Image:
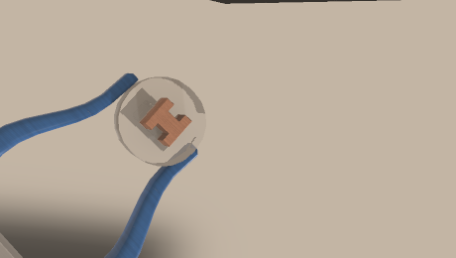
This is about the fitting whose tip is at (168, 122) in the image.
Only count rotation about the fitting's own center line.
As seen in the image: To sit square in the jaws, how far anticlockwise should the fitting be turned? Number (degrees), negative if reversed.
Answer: -7
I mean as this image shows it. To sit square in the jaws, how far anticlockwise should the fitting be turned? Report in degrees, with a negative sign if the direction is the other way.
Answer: -7
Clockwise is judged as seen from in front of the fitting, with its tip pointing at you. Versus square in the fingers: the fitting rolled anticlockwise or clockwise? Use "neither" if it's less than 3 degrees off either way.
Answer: Anticlockwise
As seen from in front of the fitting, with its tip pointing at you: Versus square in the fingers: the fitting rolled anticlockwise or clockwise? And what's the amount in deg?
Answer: 7 degrees anticlockwise
